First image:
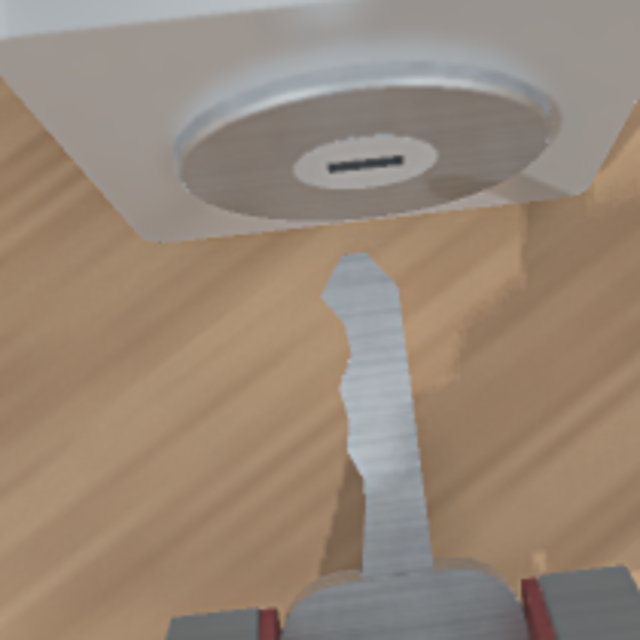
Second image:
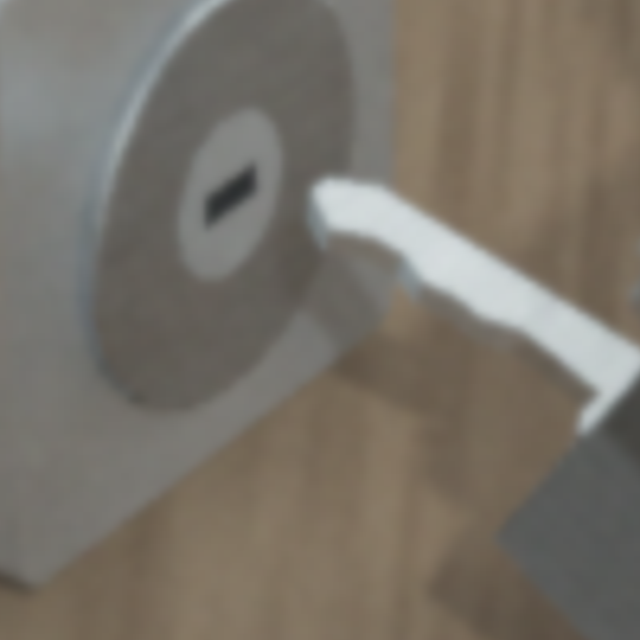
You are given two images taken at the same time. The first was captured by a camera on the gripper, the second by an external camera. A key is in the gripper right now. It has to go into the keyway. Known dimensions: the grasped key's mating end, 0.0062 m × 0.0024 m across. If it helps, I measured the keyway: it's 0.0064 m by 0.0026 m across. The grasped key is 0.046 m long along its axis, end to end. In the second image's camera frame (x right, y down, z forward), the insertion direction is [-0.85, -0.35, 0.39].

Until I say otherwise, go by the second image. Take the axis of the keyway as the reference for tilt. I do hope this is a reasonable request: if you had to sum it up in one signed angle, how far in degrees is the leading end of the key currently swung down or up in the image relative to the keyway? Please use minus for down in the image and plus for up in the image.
+12°
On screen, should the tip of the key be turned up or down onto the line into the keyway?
down
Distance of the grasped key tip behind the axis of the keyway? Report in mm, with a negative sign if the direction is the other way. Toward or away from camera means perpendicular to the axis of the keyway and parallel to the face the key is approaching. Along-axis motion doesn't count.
-3.4
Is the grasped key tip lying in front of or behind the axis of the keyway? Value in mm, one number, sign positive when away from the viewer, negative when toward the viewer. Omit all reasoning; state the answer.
-3.4
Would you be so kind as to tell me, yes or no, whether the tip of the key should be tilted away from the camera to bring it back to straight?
Yes
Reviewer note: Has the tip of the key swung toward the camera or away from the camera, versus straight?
The tip has swung 10° toward the camera.
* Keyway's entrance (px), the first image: (365, 164)
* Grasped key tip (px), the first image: (353, 254)
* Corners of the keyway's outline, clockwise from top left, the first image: (326, 163), (403, 154), (403, 164), (328, 173)
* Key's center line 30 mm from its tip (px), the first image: (400, 619)
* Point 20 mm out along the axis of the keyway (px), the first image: (392, 397)
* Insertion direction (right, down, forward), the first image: [-0.11, -0.97, 0.20]
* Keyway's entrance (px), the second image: (230, 195)
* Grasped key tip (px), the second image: (316, 198)
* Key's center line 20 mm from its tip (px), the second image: (551, 346)
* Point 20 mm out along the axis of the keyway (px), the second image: (468, 278)
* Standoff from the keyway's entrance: 8.6 mm
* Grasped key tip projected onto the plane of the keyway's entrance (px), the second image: (214, 163)
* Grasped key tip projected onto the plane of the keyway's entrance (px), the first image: (342, 152)
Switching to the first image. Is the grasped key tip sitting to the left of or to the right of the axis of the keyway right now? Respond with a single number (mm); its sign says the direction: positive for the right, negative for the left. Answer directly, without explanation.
-1.8
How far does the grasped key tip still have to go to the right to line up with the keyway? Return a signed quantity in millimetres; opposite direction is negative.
1.8
